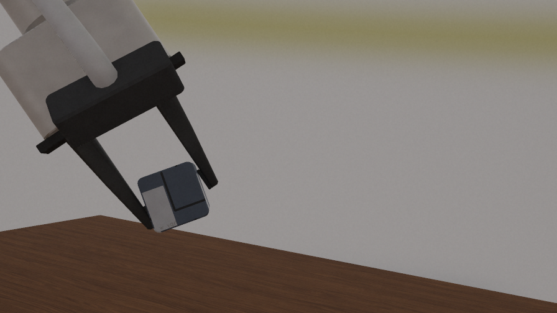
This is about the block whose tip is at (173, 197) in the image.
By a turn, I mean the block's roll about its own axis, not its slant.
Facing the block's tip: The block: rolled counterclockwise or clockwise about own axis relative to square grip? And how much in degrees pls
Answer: clockwise, 15°
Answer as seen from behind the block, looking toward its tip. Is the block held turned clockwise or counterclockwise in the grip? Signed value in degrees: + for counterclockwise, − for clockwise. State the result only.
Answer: 15
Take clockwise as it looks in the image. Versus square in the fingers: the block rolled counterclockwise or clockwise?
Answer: clockwise
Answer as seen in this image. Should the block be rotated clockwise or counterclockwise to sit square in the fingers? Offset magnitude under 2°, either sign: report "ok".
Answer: counterclockwise
